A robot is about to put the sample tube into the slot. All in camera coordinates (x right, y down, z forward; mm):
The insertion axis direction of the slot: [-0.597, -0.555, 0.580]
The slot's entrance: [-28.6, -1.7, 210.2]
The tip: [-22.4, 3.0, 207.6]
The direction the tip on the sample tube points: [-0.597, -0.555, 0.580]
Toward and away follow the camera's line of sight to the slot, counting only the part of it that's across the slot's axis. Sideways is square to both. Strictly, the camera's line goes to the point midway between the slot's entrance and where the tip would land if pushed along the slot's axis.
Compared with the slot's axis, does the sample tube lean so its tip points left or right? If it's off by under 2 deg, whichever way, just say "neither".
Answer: neither
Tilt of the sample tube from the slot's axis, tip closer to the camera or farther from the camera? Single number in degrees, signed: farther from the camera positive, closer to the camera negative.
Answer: 0
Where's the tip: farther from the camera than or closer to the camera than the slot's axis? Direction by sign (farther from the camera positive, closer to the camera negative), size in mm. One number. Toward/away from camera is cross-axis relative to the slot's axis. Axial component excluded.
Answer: 2
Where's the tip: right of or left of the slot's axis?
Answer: right
